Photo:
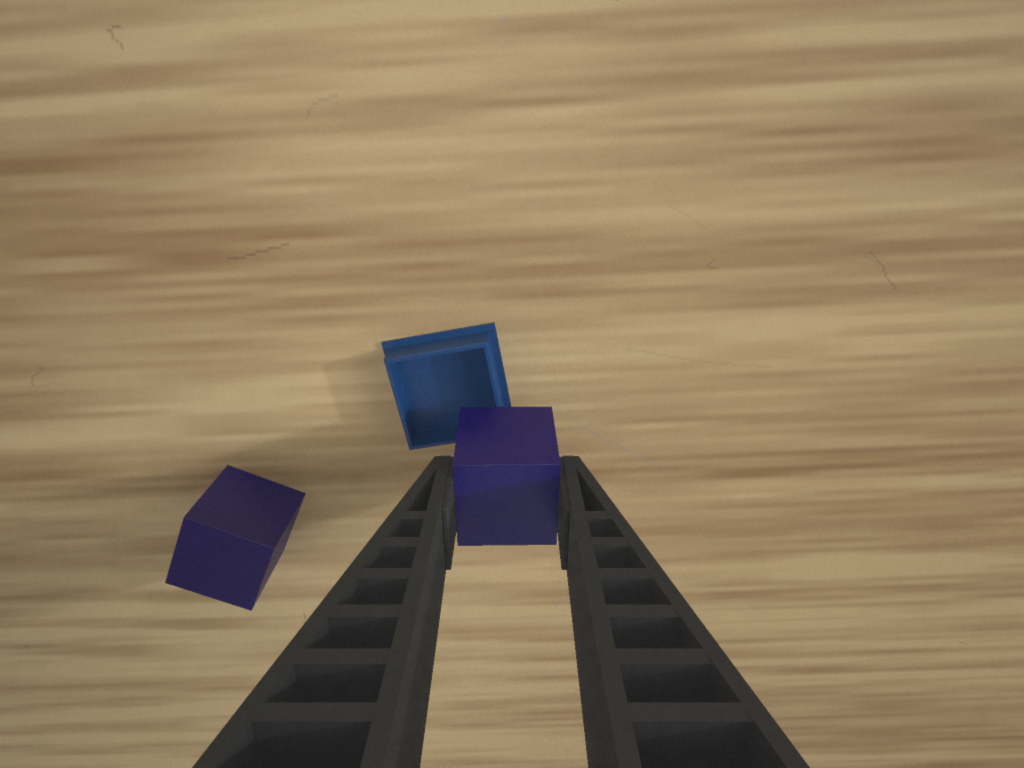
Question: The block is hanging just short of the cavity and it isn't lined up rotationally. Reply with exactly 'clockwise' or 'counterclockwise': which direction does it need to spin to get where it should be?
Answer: counterclockwise

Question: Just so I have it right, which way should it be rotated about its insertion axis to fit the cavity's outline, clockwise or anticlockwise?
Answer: Anticlockwise

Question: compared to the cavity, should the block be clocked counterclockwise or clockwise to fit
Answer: counterclockwise

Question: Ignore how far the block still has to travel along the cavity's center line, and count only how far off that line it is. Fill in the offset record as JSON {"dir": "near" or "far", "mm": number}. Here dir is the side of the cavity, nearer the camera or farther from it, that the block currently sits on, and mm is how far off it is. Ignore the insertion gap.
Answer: {"dir": "far", "mm": 11.5}

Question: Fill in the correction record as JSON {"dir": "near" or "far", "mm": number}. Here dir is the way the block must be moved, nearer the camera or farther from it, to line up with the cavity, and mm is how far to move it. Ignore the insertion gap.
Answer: {"dir": "near", "mm": 11.5}

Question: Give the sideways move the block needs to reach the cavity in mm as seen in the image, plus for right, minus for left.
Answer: -18.0 mm

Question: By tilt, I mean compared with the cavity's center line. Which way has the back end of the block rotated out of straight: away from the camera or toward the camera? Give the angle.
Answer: Away from the camera, 4.4°
